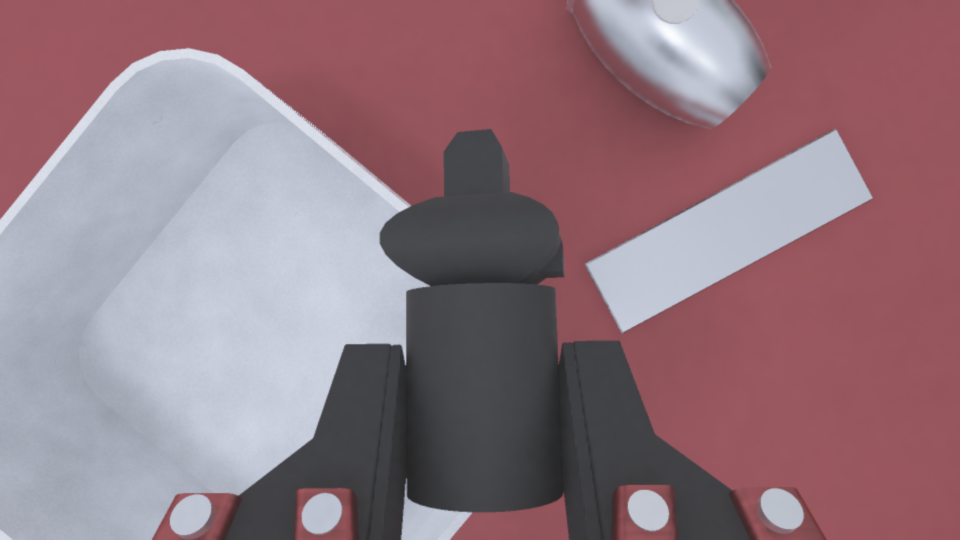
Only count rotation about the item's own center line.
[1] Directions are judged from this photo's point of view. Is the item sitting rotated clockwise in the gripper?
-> no
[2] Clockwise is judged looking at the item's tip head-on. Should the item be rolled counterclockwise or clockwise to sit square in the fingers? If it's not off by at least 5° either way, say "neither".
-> counterclockwise
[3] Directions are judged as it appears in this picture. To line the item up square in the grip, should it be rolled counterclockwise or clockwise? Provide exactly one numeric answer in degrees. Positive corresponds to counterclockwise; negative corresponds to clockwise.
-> -10
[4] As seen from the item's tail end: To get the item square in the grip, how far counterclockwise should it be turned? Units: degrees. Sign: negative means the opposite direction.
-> -10
